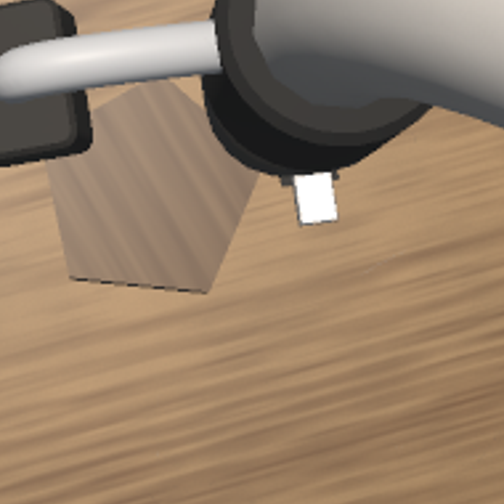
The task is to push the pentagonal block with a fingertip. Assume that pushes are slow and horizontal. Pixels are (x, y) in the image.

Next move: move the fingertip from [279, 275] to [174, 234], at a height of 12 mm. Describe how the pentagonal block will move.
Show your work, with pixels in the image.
In the image, it goes mostly left.
The center of mass is at [147, 191].
The push's line passes below the center of mass.
Pushing left, below the center of mass, turns it clockwise.
Answer: It slides, and turns clockwise by about 10° (seen from above).
